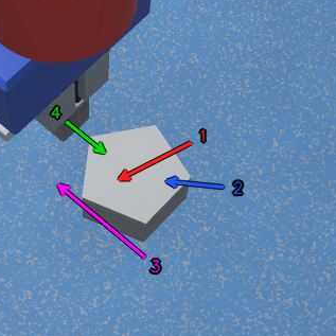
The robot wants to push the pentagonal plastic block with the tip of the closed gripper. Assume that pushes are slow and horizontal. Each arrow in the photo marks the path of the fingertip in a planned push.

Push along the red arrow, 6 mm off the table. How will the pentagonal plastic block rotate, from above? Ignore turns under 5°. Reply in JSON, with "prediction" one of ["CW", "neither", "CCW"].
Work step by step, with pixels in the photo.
The push goes from [190, 143] to [120, 178].
In the photo, it goes mostly left.
The center of mass is at [132, 182]. Projected to the push's height, it's at [131, 187].
The push's line passes above the center of mass.
Pushing left, above the center of mass, turns it counterclockwise.
Answer: {"prediction": "CCW"}
